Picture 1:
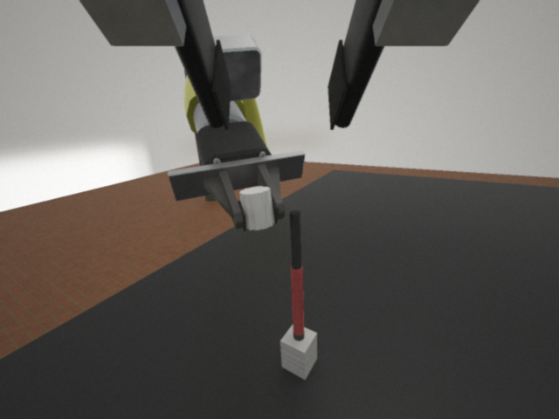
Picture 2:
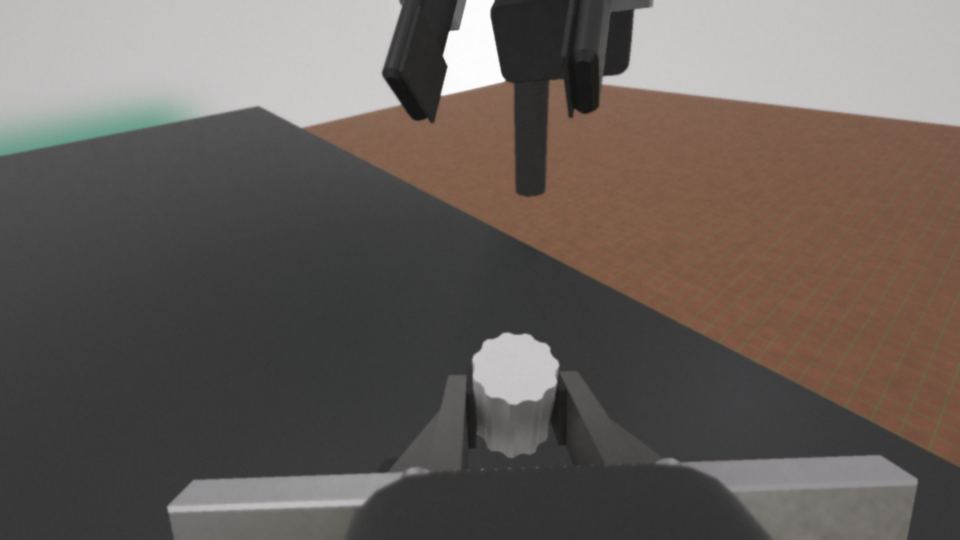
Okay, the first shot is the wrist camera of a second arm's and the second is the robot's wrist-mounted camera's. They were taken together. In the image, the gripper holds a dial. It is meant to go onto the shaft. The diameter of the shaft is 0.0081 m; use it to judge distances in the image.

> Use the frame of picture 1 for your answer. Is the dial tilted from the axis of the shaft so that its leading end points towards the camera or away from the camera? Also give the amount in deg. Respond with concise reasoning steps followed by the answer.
If it were straight, the dial would be seen about 66° from end-on
It's seen about 70° from end-on
Its rear end leans 70 - 66 = 4° away from the camera, so its leading end points towards the camera
Final answer: 4 degrees towards
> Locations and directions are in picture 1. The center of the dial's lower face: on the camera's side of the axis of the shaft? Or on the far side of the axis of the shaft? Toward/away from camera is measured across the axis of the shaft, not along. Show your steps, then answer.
Picture 1: leading end at (259, 224), shaft at (294, 212)
Picture 2: leading end at (512, 420), shaft at (392, 473)
Let g be the gap along the axis, d the offset away from picture 1's camera, and s the offset to the right in picture 1
s ≈ -25.0 mm
In picture 1 it looks -7.4 mm out along the axis: 0.93 g + 0.37 d + 0.03 s = -7.4
In picture 2 it looks -2.5 mm out along the axis: 0.52 g - 0.59 d + 0.61 s = -2.5
Solving: g = 1.1 mm, d = -20.7 mm
Final answer: Camera's side
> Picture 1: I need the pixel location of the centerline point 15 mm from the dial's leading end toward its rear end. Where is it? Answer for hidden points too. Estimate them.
(256, 202)
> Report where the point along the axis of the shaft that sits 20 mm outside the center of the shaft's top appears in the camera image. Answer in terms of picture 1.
(294, 186)
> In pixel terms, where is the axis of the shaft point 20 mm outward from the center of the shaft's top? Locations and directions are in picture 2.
(374, 424)
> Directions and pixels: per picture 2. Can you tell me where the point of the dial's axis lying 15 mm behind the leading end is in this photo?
(514, 387)
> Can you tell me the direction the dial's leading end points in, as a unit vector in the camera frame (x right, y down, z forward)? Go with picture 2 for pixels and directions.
[0.03, 0.77, 0.63]
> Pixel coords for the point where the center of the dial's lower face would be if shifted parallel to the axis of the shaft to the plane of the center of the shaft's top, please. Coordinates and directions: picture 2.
(512, 422)
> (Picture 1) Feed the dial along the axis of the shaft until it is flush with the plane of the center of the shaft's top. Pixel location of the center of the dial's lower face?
(260, 225)
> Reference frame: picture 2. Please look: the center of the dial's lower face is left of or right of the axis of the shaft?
Right
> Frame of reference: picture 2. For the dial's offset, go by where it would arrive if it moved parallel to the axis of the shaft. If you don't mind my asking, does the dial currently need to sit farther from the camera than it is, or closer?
closer
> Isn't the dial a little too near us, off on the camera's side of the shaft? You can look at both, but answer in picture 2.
No
